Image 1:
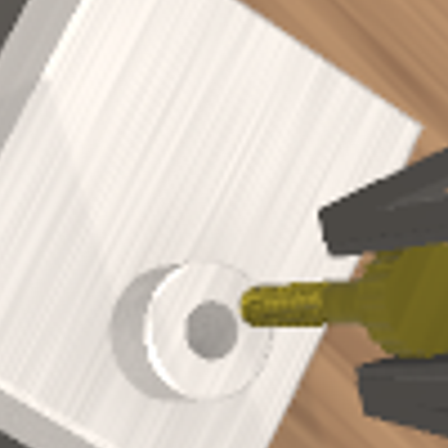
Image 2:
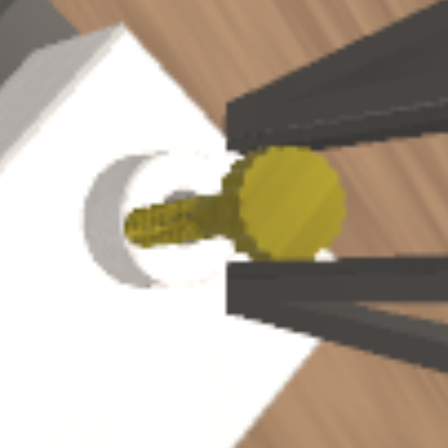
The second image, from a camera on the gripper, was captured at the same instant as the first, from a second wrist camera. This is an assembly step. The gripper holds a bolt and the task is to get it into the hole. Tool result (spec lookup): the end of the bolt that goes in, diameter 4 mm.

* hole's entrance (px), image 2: (184, 217)
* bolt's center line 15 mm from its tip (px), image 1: (363, 301)
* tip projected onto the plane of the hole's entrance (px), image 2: (139, 227)
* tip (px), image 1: (256, 306)
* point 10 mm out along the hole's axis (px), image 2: (249, 211)
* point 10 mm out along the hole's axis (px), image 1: (272, 325)
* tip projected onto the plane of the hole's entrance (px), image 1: (253, 307)
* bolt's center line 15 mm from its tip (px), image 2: (232, 212)

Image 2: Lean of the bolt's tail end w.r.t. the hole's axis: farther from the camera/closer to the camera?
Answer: closer
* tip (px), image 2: (142, 227)

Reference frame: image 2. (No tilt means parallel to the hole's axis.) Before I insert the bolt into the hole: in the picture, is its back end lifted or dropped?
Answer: Lifted

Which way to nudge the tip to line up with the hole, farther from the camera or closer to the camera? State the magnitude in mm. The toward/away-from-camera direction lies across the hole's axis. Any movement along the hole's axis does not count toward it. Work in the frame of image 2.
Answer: 4.9 mm farther

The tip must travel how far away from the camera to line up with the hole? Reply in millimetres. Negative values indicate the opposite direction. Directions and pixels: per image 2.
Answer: 4.9
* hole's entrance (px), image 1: (211, 330)

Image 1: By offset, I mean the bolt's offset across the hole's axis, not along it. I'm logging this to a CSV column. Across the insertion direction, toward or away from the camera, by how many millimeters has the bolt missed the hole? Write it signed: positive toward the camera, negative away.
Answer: -4.6

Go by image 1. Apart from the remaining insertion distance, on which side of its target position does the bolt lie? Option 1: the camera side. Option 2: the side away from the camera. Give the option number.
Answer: 2
